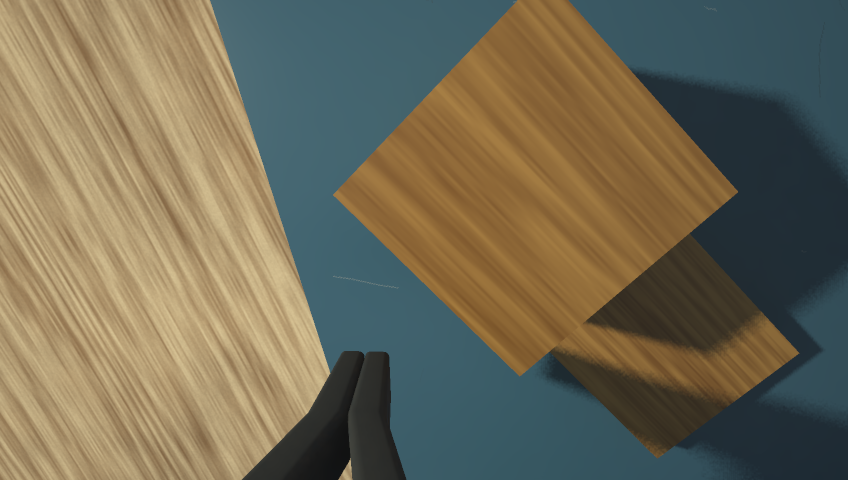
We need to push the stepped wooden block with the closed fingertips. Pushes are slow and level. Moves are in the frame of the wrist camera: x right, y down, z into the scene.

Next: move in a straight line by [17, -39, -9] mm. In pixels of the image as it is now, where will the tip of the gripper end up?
[441, 207]

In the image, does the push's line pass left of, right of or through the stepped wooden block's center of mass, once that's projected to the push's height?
Left of it

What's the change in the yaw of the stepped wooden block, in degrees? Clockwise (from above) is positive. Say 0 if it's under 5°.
17

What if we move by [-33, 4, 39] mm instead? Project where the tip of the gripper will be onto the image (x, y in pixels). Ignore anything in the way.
[277, 351]

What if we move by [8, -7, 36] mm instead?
[407, 318]
